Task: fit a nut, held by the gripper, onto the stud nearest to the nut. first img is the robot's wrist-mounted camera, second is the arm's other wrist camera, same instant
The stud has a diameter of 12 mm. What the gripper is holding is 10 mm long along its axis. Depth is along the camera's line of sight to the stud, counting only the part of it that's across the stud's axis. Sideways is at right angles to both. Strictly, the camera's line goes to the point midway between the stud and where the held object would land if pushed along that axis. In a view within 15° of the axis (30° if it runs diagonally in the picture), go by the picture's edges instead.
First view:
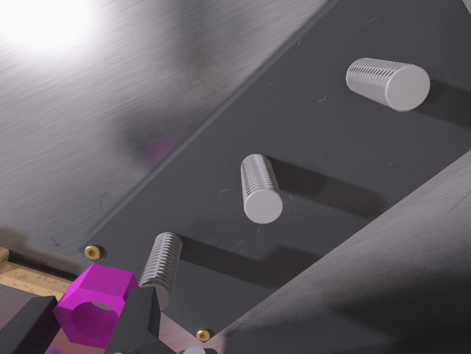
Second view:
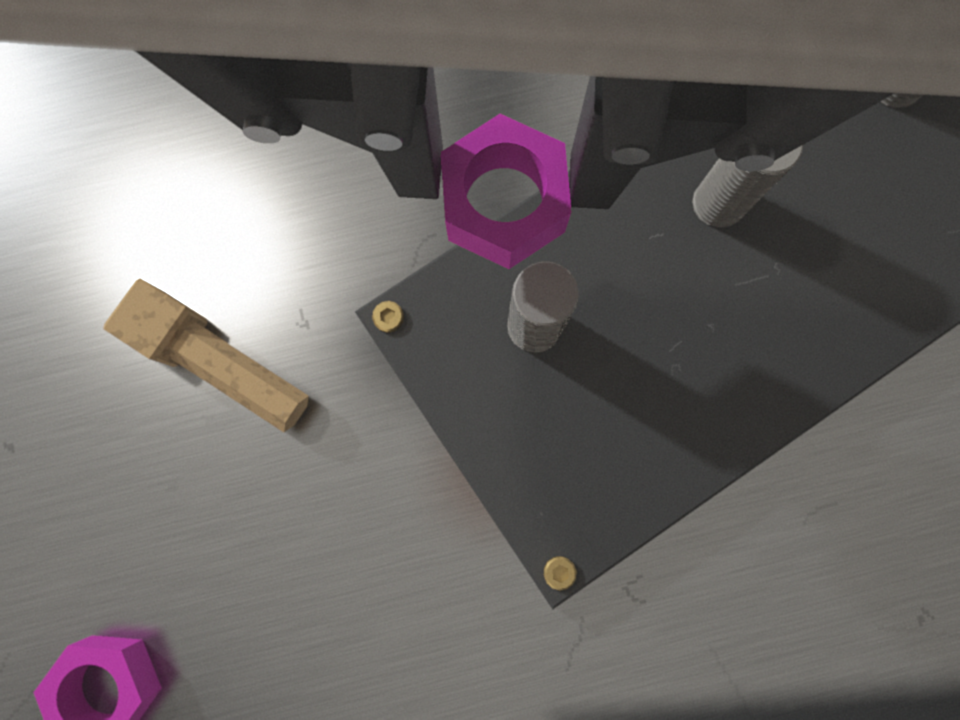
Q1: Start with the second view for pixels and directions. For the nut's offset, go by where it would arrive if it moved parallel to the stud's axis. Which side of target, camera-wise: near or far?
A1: Far.

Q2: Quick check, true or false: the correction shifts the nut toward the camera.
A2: True

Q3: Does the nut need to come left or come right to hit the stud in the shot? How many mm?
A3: Right, 10 mm
